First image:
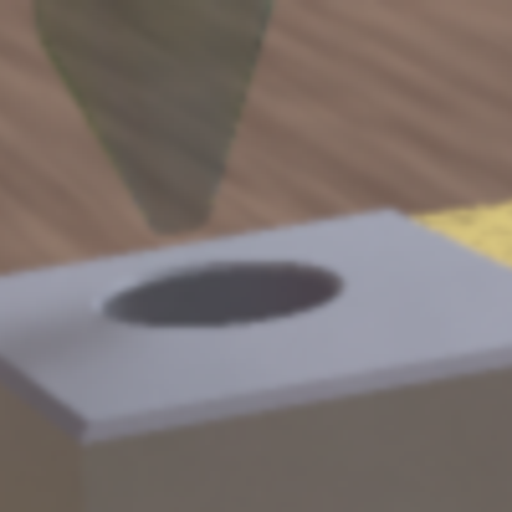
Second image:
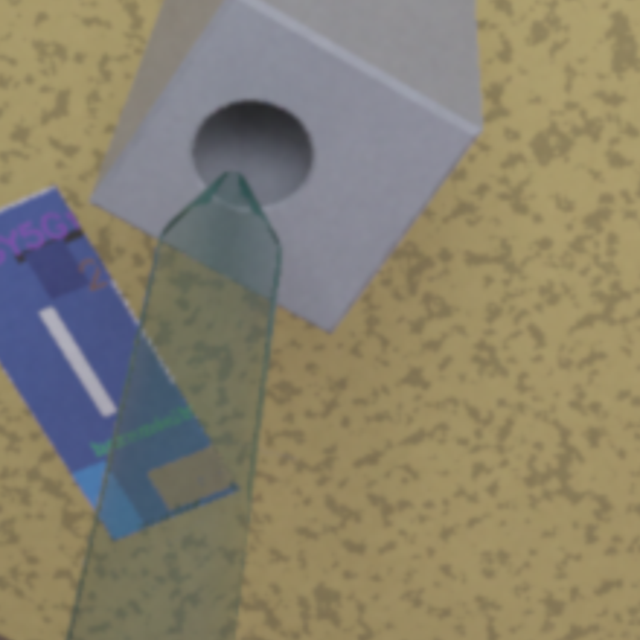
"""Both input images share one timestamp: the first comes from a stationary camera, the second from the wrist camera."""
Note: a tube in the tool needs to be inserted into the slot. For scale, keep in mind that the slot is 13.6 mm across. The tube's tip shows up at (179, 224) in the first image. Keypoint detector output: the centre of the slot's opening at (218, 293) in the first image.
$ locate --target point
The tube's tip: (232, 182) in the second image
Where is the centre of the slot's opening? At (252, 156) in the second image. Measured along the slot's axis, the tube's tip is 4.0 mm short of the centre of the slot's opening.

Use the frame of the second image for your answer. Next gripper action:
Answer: Tilt the tube's tail end 7 deg toward the viewer, pivoting on its tip. Move the tube 1.6 mm to the right and 1.3 mm toward the viewer. Then slide it straight in.
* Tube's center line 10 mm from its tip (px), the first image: (159, 48)
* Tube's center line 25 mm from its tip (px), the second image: (203, 346)
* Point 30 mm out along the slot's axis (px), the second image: (218, 319)
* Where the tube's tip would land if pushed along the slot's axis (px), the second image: (236, 164)
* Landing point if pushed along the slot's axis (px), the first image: (182, 294)
